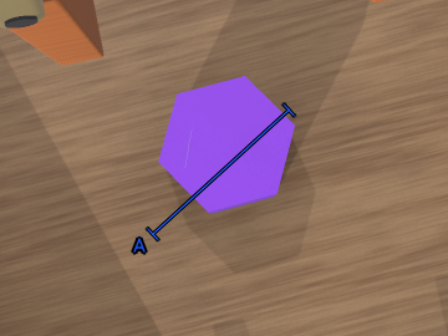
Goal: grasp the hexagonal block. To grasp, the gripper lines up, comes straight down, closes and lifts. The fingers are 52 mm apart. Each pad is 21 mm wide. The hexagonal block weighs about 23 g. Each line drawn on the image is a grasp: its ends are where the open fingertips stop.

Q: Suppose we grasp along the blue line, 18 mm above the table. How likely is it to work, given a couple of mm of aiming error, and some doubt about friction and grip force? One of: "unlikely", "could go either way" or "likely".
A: likely
